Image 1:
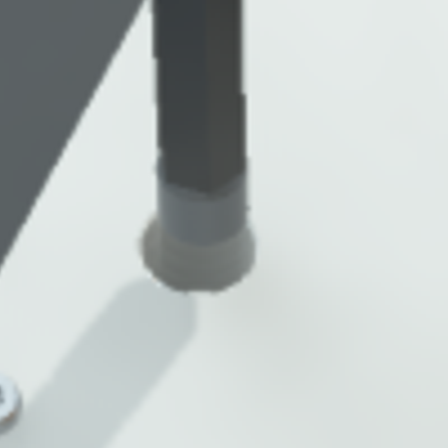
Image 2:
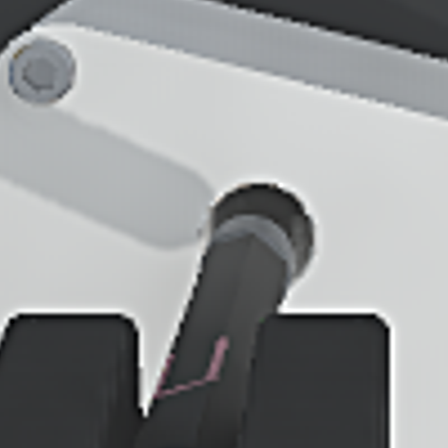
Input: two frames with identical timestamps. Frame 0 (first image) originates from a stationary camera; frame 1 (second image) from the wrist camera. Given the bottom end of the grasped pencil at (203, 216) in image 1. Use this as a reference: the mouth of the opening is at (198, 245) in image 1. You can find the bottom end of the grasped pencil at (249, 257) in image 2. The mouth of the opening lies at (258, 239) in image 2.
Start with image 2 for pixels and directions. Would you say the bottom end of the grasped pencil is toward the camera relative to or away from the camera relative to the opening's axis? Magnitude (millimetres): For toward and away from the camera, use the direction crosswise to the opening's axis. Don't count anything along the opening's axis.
1 mm away
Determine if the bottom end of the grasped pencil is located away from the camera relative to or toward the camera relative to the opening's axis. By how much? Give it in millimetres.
1 mm away
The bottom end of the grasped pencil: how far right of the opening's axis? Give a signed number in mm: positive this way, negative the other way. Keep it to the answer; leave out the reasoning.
0
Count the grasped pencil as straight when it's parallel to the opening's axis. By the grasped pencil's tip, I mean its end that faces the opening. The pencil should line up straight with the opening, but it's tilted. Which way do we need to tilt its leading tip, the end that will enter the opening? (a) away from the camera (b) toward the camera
b
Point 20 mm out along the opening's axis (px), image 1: (201, 121)
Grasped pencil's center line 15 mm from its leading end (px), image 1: (200, 117)
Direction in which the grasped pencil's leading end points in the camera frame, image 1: [0.04, 0.67, 0.74]
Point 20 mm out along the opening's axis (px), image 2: (240, 293)
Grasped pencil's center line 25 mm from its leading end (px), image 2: (232, 320)
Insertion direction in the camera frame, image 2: [-0.01, -0.04, 1.00]
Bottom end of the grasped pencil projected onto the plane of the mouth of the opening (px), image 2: (254, 243)
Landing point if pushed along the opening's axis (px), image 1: (202, 249)
